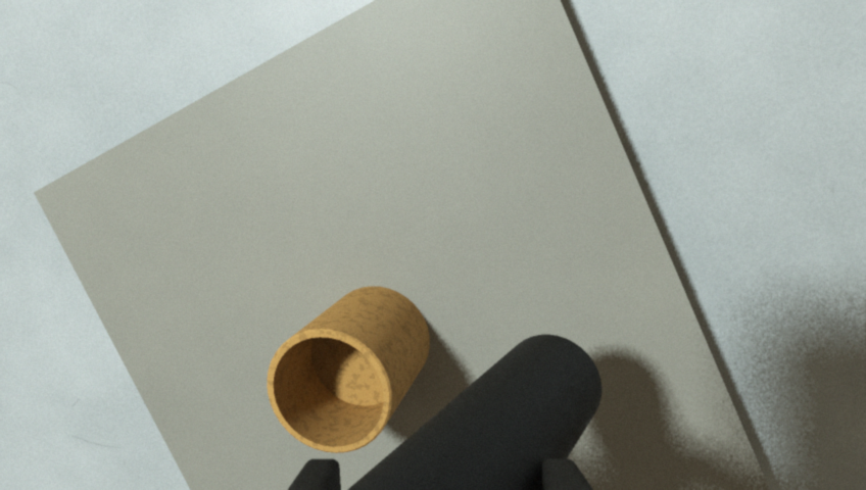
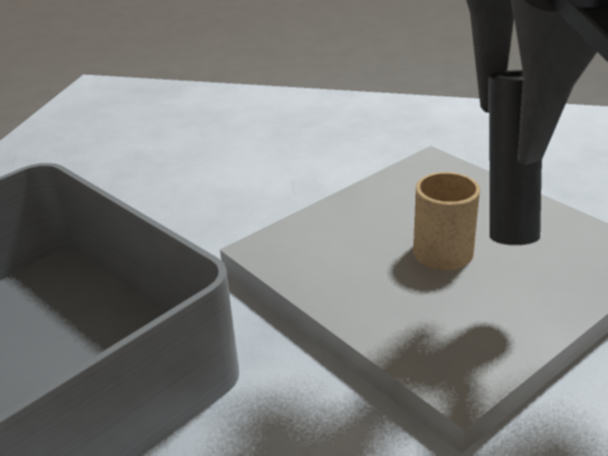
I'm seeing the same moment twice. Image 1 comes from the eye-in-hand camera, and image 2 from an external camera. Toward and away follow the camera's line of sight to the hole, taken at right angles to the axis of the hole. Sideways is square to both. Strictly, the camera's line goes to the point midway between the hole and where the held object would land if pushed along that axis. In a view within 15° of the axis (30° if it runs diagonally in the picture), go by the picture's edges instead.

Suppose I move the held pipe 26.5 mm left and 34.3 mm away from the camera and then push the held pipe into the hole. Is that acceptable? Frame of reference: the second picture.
Not yet. Swing the held pipe's tail end 6° right and 13° towards the camera, pivoting on its tip. Then make that move, and push it straight in.

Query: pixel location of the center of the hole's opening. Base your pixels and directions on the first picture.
(327, 392)

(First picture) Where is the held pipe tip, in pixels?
(551, 383)

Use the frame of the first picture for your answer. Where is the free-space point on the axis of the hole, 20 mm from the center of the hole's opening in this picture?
(282, 441)

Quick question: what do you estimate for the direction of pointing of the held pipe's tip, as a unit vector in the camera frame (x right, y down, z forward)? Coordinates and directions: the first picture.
[0.44, -0.17, 0.88]

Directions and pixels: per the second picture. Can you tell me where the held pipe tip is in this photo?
(514, 236)

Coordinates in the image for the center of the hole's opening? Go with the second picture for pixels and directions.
(447, 187)

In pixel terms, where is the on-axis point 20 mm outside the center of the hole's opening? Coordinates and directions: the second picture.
(450, 143)

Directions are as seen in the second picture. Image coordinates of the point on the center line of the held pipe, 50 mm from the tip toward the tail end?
(516, 97)

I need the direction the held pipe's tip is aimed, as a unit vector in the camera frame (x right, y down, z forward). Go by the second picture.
[0.09, 0.94, 0.34]

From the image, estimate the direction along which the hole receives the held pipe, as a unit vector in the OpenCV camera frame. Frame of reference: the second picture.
[0.05, 0.83, 0.56]

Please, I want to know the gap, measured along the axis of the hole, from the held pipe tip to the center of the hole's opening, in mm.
2.3 mm

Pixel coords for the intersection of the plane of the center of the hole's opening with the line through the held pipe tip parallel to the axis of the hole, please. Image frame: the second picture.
(514, 241)

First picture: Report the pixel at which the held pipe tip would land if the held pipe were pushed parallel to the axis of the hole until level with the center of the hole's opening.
(551, 378)
